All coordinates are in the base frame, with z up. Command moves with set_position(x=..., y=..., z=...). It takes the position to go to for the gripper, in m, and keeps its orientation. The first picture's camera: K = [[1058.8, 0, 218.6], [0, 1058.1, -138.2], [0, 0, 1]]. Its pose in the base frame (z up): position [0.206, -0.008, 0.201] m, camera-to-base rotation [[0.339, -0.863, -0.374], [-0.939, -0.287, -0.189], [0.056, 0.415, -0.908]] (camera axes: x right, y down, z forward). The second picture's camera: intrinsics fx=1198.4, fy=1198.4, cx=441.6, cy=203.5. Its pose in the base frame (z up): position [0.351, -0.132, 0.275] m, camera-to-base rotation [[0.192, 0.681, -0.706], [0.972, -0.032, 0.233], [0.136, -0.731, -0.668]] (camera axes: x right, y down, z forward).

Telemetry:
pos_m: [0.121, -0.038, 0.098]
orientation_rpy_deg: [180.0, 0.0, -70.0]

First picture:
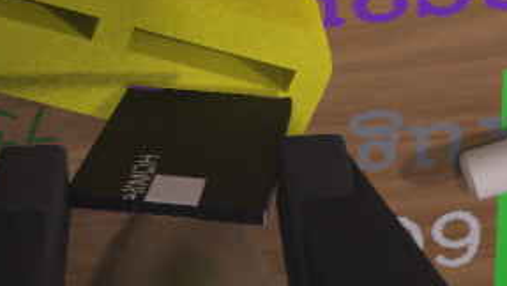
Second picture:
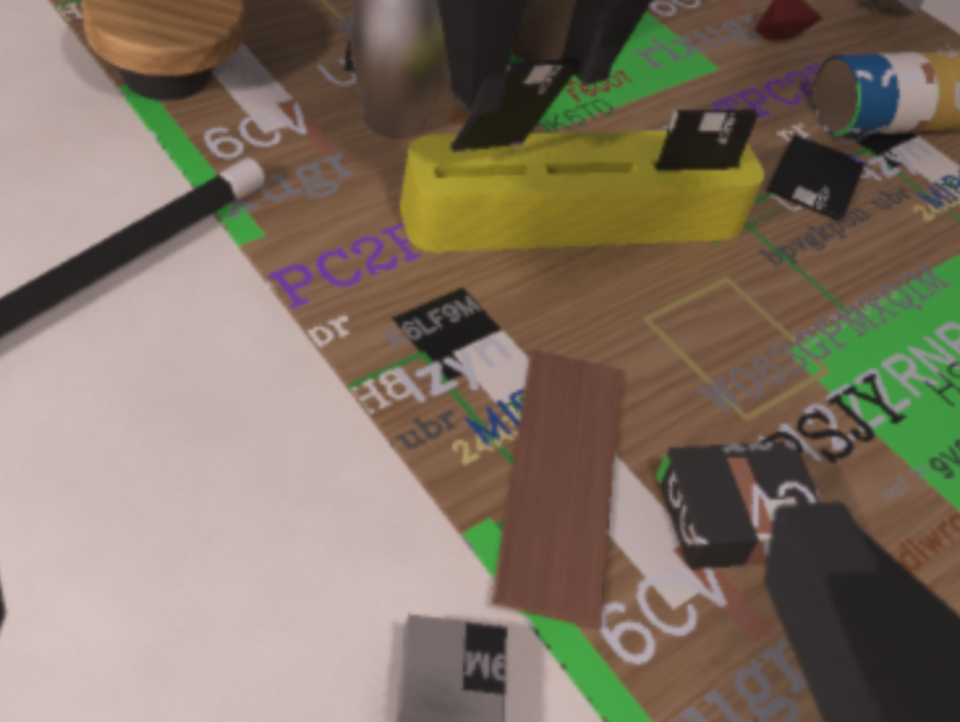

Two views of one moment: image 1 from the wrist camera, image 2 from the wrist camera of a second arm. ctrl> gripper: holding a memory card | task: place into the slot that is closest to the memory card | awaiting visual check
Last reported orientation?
[180.0, 0.0, -70.0]
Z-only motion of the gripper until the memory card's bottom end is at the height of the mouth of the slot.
set_position(x=0.121, y=-0.038, z=0.090)
